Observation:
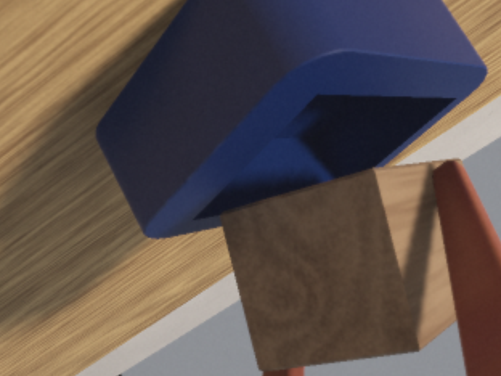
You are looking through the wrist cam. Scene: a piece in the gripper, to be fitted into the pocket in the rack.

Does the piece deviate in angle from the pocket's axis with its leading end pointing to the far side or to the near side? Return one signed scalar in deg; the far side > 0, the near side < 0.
-12

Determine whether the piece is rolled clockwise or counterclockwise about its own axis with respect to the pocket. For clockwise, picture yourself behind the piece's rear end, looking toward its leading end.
clockwise

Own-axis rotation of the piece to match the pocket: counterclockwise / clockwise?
counterclockwise

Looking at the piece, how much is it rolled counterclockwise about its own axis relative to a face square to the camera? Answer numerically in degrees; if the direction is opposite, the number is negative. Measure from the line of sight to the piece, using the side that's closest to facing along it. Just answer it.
29

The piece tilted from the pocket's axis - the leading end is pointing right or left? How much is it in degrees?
16 deg right

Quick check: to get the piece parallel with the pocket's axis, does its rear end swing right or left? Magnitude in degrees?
16 deg right

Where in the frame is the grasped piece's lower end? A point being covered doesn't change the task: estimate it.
(351, 182)

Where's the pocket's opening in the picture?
(334, 154)

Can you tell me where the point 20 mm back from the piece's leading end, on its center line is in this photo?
(372, 266)

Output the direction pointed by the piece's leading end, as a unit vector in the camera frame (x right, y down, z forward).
[-0.25, -0.97, 0.00]

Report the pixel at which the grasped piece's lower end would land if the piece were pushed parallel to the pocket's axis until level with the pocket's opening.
(335, 155)

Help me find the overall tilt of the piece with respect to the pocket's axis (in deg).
20

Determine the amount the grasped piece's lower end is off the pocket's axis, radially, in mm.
0.7
